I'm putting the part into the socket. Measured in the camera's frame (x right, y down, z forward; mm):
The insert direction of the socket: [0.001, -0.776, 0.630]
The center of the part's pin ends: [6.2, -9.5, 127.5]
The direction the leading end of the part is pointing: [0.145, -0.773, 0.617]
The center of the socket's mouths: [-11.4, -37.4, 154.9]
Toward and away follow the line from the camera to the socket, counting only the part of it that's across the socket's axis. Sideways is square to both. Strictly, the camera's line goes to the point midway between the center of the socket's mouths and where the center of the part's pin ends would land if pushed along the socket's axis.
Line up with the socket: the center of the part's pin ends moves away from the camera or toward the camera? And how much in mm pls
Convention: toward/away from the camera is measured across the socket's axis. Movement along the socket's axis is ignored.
4 mm away
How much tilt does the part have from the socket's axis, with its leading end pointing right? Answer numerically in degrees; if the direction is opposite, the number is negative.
8
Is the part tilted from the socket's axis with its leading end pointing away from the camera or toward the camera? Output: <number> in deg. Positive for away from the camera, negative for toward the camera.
-1
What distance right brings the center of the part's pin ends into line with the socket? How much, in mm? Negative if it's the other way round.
-17
